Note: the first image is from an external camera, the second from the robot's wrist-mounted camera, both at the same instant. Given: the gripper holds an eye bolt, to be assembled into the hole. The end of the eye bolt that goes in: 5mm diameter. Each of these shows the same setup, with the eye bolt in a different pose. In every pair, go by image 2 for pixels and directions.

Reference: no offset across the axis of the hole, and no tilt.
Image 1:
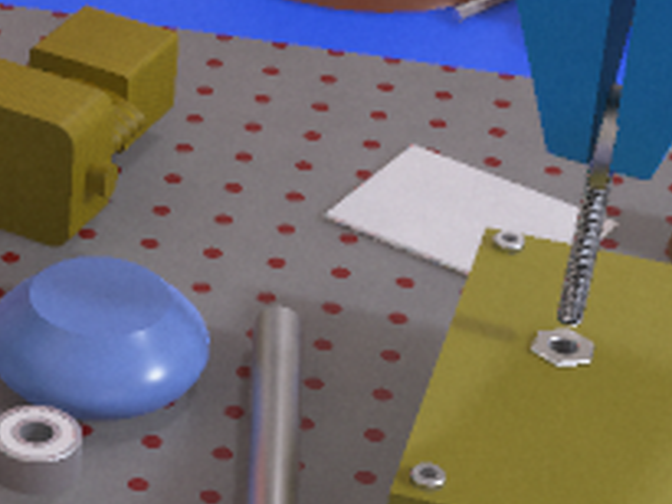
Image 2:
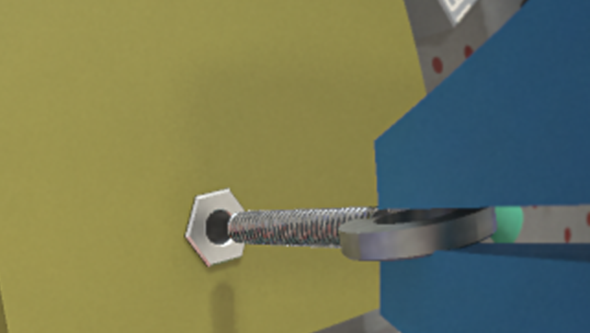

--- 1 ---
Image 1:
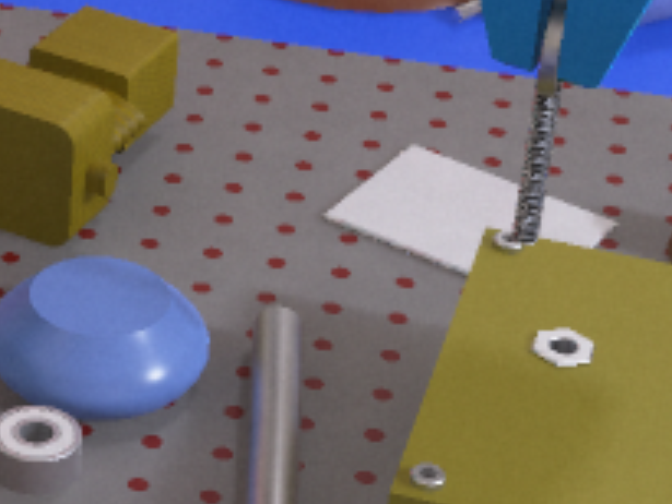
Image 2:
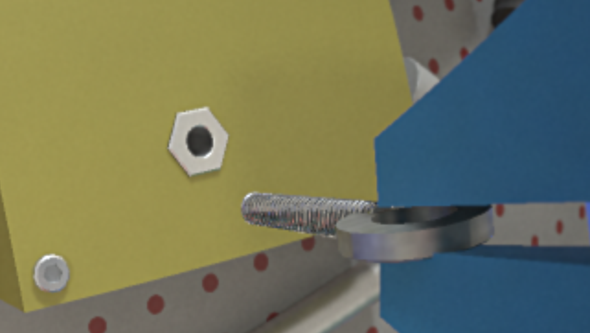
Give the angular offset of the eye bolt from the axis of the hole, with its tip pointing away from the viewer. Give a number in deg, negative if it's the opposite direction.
2.8

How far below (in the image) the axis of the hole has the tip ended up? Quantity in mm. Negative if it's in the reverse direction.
11

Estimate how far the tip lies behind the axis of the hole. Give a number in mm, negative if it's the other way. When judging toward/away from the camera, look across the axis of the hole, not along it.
-2

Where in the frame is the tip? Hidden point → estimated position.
x=253, y=208

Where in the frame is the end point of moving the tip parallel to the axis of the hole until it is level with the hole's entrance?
x=197, y=207

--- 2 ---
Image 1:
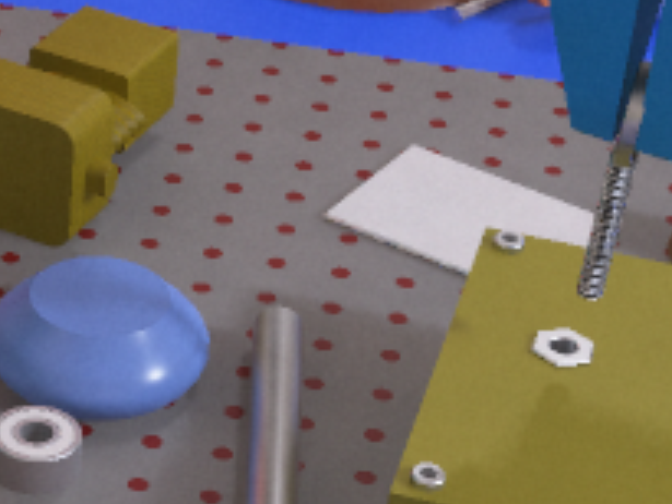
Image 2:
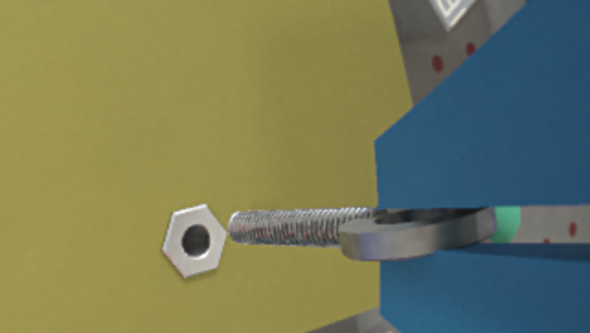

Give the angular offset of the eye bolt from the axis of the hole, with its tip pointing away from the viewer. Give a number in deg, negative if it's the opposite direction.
-3.2

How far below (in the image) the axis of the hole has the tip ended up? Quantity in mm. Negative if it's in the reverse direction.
-3

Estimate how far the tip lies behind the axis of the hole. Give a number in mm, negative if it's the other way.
1

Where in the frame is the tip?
x=240, y=227

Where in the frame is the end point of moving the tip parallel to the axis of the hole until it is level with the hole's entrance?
x=202, y=223
